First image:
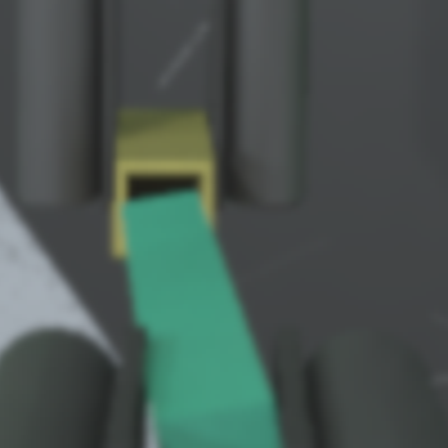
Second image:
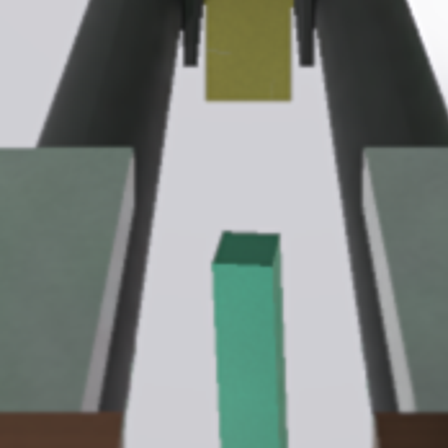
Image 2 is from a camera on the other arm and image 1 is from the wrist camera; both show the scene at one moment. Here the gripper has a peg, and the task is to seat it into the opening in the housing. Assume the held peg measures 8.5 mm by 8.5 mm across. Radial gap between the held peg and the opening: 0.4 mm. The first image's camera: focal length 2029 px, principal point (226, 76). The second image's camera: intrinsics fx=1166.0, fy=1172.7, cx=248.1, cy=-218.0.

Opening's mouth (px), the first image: (164, 209)
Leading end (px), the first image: (164, 235)
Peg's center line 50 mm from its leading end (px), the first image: (194, 359)
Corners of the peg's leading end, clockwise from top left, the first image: (119, 204), (197, 191), (209, 267), (132, 280)
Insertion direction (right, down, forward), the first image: [-0.04, -0.15, 0.99]
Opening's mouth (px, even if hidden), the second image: (248, 85)
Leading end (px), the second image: (246, 248)
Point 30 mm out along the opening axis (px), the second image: (248, 283)
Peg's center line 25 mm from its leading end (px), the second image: (253, 410)
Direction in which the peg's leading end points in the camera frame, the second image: [-0.04, -0.99, -0.15]
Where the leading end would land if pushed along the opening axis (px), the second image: (246, 91)
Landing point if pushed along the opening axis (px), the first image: (162, 192)
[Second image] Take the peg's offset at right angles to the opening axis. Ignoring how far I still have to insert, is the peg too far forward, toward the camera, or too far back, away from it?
It's too far forward.
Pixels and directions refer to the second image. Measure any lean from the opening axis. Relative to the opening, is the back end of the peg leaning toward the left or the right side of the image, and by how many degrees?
Toward the right side, 2.2 degrees
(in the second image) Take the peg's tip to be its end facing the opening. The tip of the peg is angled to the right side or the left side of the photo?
It is angled to the left side.
